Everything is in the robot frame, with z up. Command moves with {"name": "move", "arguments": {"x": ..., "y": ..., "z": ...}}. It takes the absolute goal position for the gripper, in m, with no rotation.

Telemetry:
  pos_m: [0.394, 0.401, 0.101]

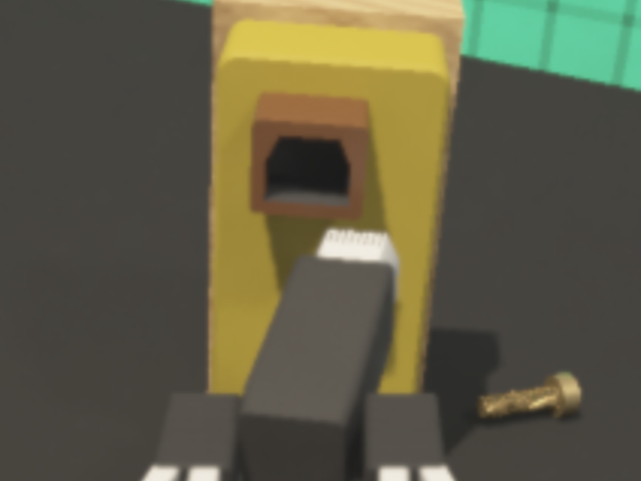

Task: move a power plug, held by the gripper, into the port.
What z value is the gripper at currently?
0.101
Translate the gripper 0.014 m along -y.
{"name": "move", "arguments": {"x": 0.394, "y": 0.387, "z": 0.101}}
